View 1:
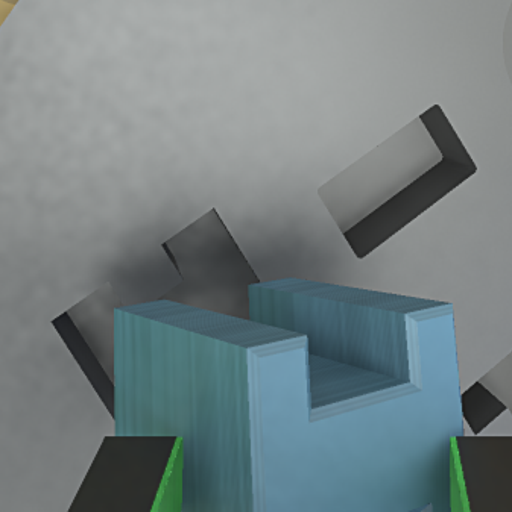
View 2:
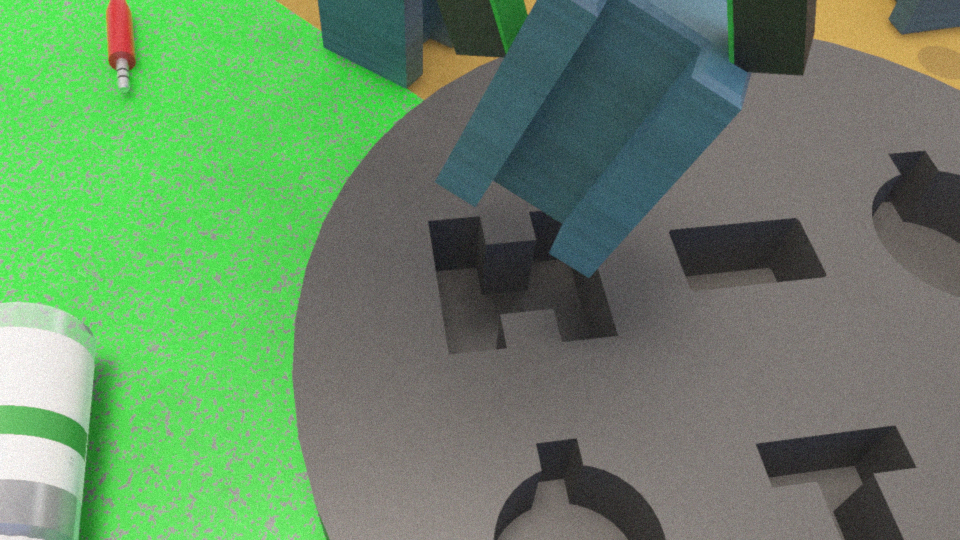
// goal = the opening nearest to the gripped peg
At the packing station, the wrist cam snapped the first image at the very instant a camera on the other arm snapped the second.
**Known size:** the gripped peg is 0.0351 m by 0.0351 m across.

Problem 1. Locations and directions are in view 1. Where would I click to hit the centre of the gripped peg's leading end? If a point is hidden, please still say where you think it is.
(207, 395)

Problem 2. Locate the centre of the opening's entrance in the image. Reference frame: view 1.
(183, 339)

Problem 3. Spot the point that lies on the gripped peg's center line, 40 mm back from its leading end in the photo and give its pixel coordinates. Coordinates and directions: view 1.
(331, 447)

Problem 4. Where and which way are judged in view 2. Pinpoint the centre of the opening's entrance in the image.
(518, 275)

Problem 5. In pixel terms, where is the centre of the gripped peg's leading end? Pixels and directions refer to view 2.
(537, 181)

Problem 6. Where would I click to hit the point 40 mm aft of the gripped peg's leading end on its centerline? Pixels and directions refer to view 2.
(640, 36)

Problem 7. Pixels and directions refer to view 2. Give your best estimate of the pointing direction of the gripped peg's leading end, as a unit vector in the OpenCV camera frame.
[-0.39, 0.55, 0.74]

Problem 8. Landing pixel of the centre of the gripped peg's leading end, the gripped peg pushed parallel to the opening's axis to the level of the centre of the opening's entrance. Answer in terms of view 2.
(523, 275)

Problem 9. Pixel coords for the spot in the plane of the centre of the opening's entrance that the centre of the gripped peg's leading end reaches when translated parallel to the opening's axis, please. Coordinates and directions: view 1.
(188, 336)

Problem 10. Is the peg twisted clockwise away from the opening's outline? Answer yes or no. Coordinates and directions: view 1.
Yes

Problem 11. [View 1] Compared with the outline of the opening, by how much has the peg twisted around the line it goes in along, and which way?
Clockwise, 32°.

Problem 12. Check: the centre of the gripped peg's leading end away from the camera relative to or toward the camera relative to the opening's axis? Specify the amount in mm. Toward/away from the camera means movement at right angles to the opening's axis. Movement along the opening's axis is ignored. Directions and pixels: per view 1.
0 mm

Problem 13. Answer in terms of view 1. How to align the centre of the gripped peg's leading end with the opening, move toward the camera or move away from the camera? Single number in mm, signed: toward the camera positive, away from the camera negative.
0

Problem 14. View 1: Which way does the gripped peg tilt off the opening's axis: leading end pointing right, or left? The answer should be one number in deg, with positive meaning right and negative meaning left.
-20

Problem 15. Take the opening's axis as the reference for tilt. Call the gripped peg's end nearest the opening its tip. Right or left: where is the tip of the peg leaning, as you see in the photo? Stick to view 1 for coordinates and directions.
left

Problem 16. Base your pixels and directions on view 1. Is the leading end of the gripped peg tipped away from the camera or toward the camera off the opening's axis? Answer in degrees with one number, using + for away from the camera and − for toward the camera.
1

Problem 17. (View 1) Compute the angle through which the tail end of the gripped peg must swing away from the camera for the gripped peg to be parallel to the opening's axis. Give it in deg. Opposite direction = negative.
1

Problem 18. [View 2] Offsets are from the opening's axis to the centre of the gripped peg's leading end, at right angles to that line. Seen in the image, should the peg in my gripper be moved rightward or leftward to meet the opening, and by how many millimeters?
Leftward, 1 mm

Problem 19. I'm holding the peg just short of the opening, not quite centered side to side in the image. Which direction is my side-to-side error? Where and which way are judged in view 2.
Rightward.
